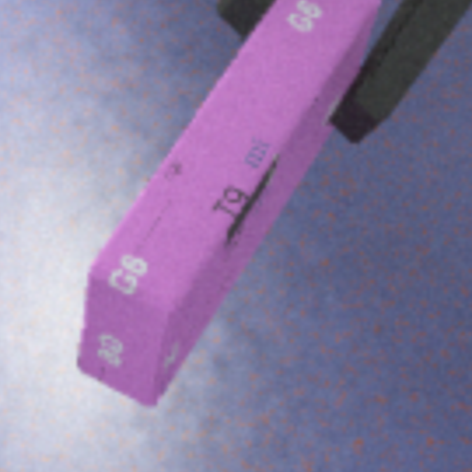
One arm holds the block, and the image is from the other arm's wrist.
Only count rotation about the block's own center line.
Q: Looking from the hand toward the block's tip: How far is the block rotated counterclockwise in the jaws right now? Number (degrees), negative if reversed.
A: -22
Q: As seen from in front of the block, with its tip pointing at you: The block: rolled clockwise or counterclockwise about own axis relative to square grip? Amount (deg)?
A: 22 deg counterclockwise
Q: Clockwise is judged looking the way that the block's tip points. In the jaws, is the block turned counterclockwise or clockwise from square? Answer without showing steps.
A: clockwise
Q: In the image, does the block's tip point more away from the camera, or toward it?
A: toward
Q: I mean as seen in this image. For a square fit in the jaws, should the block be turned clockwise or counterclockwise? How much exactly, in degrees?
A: 22 deg clockwise
